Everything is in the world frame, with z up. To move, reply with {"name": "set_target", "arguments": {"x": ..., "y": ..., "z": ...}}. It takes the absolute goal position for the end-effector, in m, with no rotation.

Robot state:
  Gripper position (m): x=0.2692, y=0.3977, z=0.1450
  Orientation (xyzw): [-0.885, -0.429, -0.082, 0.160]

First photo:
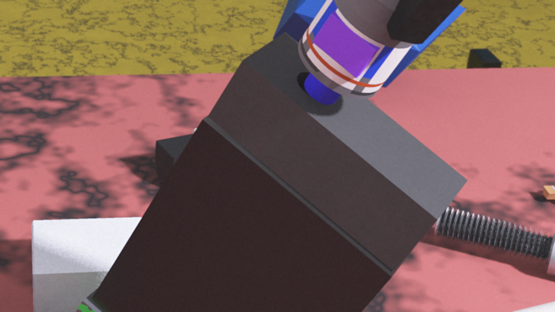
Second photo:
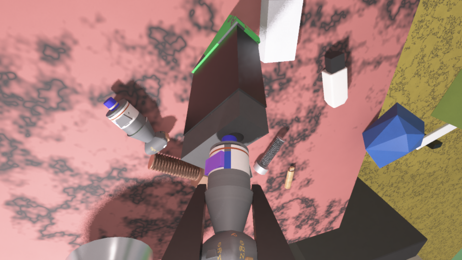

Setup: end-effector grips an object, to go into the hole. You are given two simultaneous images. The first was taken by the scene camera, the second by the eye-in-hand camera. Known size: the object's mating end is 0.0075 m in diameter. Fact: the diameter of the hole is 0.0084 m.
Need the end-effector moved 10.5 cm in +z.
{"name": "set_target", "arguments": {"x": 0.2692, "y": 0.3977, "z": 0.2500}}
